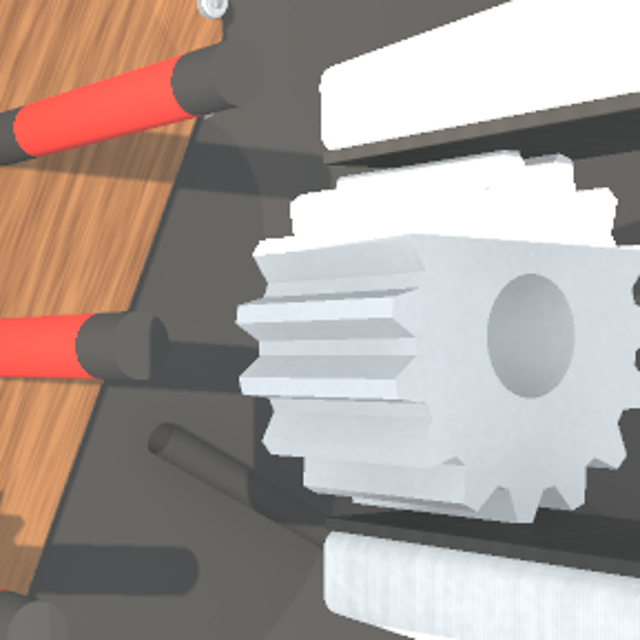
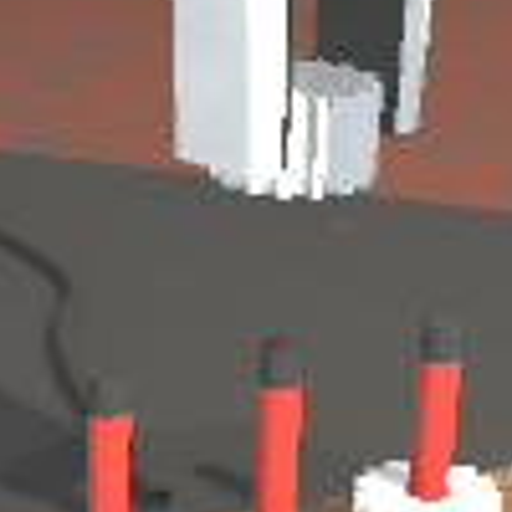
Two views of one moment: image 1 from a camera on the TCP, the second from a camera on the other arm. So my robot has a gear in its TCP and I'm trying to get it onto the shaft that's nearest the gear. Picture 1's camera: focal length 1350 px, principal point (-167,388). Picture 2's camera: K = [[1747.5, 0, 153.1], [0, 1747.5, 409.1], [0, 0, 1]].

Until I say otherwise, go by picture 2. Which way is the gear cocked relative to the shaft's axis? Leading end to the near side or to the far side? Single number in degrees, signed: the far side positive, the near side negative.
0

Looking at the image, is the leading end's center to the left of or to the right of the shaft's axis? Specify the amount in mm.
0 mm

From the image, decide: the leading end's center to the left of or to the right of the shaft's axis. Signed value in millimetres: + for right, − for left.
0
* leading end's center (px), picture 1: (365,339)
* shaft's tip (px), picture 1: (141,345)
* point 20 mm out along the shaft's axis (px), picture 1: (273,343)
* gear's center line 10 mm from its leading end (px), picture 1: (463,337)
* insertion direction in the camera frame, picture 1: [-0.41, -0.02, 0.91]
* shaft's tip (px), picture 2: (281,346)
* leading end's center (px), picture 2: (292,172)
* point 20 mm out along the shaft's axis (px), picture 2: (286,237)
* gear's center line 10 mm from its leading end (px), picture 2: (294,114)
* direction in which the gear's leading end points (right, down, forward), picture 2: [-0.01, 0.91, 0.42]
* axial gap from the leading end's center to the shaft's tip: 32 mm
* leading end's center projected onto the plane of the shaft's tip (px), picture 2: (283,347)
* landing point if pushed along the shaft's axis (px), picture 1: (137,343)
